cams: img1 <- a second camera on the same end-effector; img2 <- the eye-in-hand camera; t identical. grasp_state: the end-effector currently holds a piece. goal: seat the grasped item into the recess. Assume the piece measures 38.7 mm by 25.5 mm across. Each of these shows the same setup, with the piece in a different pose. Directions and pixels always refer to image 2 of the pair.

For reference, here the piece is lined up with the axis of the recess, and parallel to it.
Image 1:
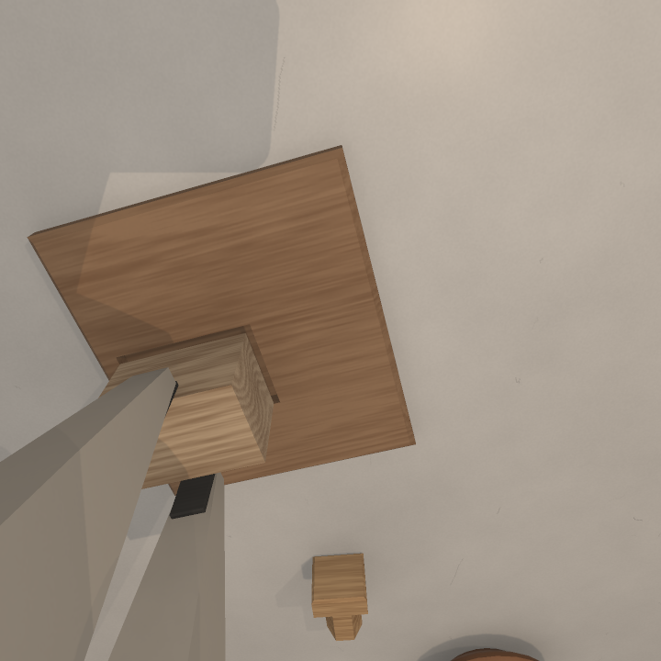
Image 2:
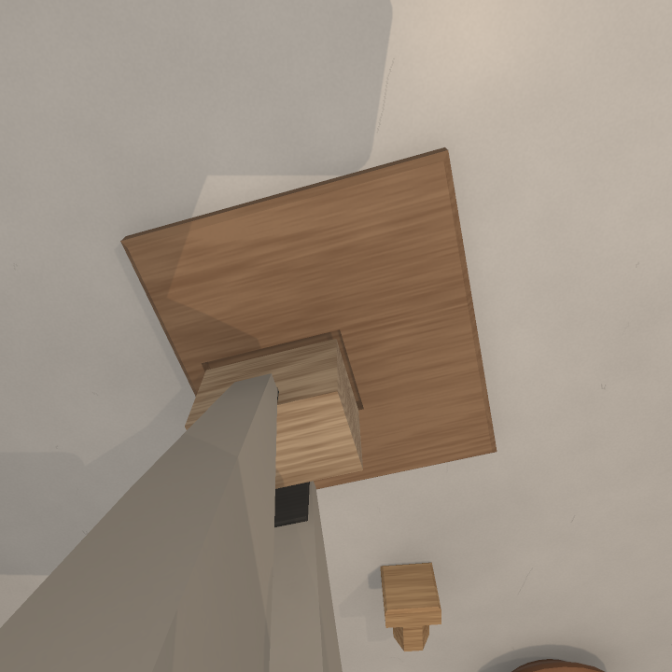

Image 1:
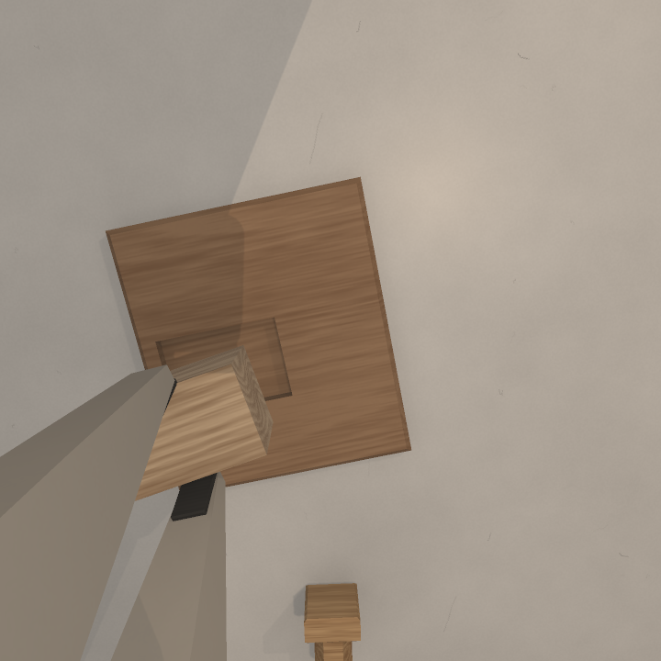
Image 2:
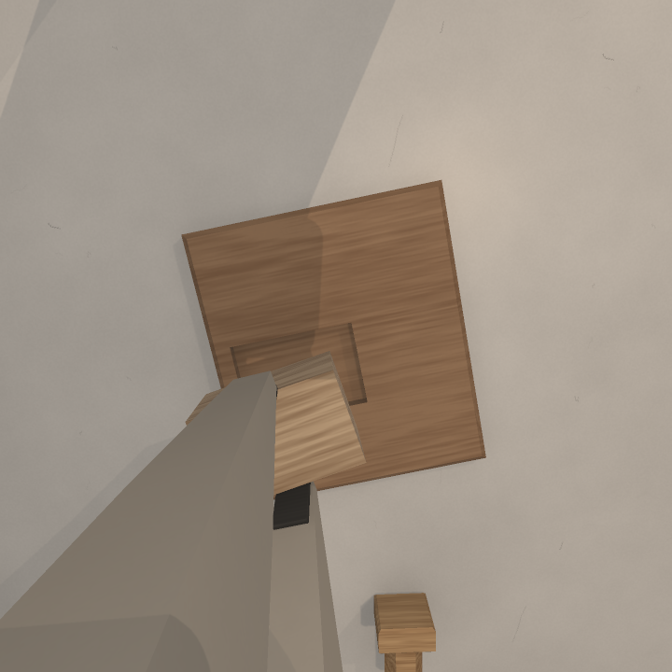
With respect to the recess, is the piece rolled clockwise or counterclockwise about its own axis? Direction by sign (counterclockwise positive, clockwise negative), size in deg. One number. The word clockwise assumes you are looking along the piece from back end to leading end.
8
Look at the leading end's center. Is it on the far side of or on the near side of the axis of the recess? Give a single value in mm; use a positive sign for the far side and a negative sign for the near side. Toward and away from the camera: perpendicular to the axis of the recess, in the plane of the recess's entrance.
6
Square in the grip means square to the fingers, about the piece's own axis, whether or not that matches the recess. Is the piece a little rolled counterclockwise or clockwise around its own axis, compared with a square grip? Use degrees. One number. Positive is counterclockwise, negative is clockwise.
2
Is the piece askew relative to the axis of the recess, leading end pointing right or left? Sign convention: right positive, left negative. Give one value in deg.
-1
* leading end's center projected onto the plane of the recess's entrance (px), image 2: (288, 389)

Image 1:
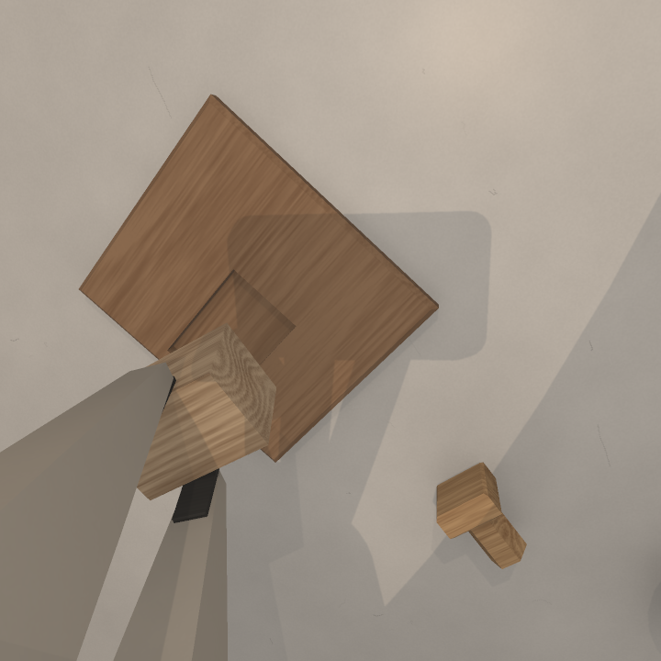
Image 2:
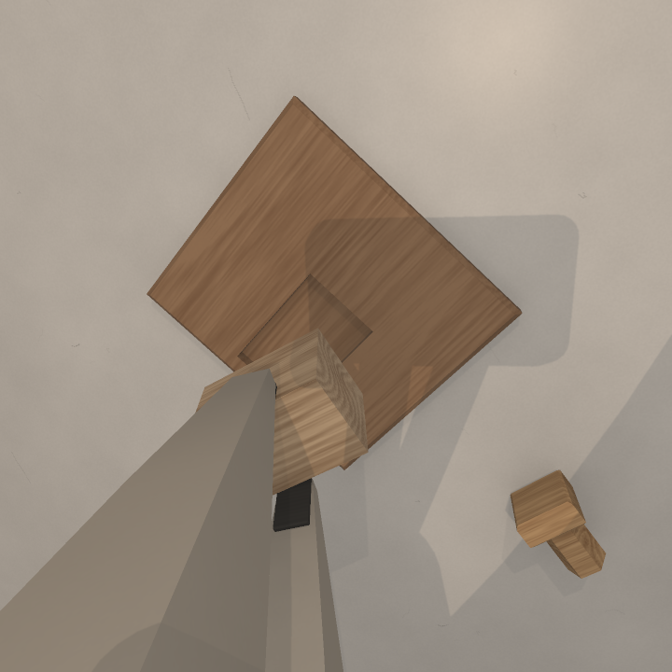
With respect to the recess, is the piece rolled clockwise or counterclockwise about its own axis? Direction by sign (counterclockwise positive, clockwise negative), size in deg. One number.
-19
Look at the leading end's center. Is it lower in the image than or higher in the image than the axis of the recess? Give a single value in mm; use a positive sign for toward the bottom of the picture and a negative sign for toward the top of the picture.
4
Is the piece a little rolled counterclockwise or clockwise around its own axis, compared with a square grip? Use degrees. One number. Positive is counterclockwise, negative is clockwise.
15
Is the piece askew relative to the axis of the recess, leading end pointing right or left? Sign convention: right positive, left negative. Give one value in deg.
-12
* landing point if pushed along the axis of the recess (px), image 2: (309, 354)
